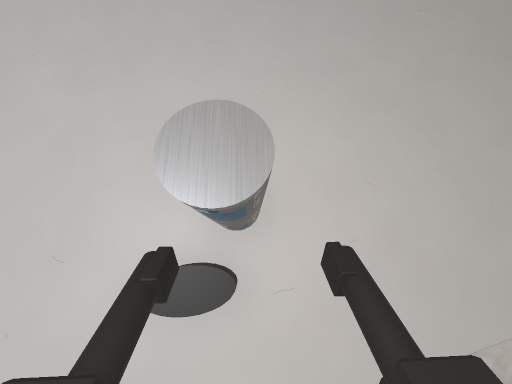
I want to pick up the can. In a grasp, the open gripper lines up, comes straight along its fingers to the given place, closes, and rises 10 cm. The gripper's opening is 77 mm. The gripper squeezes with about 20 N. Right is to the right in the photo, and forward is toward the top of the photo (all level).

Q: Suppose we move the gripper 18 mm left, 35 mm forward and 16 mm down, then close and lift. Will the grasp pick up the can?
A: Yes.

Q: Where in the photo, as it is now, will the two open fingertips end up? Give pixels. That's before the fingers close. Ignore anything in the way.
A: [165, 199] and [282, 197]
